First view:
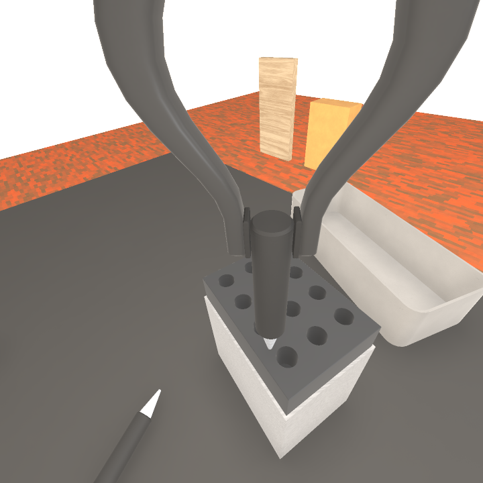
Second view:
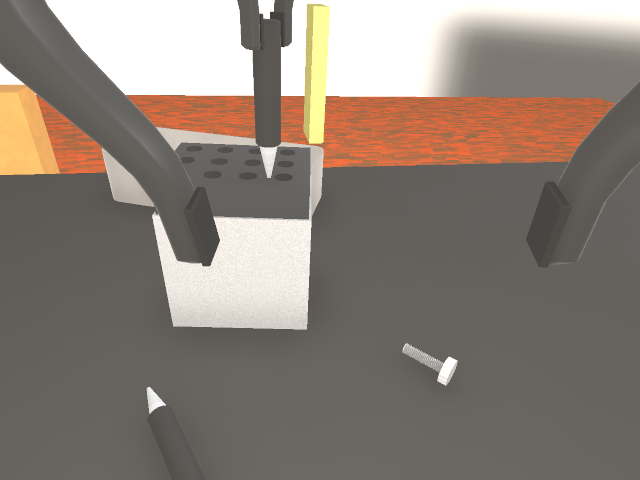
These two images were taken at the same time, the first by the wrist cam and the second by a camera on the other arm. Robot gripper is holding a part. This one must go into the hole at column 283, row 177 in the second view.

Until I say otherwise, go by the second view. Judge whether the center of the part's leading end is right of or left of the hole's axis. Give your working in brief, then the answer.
Leading end at [269, 177], hole at [283, 177]
Gap along the axis ≈ 1.9 mm
Pushed straight in, it lands at [269, 180]
Its miss has a component of 14.4 px left
Scale that way ≈ 1.5 px/mm
Offset = 14.4 / 1.5 = 9.6 mm
So: left
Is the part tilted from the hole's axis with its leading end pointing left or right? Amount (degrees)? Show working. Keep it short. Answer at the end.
Leading end at [269, 177]
50 mm back along its center line: [267, 100]
If it were straight, that would be at [267, 100]
The difference has a component of 0.0 px left
At about 1.68 px/mm, that's 0.0 / 1.68 = 0.0 mm
Its top leans asin(0.0 / 50) = 0° that way
So: 0°
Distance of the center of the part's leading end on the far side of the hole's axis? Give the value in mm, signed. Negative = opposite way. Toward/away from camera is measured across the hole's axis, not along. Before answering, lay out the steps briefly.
The second view: leading end at [269, 177], hole at [283, 177]
The first view: leading end at [269, 347], hole at [286, 356]
Let g be the gap along the axis, d the offset away from the second view's camera, and s the offset to the right in the second view
s ≈ -9.6 mm
In the second view it looks -0.3 mm out along the axis: 0.92 g + 0.4 d + 0.01 s = -0.3
In the first view it looks -10.4 mm across the axis (right is positive): 0.64 d + 0.77 s = -10.4
Solving: g = 1.8 mm, d = -4.7 mm
So: -4.7
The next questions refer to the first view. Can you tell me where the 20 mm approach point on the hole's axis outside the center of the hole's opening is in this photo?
[288, 339]
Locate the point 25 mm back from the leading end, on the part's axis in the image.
[270, 324]
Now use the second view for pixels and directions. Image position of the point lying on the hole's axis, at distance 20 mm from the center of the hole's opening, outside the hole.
[283, 148]
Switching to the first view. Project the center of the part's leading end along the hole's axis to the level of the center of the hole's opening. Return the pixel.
[269, 349]
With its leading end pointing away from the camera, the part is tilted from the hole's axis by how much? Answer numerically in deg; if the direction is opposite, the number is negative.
0
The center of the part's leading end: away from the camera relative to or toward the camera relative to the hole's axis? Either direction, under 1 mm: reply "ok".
away
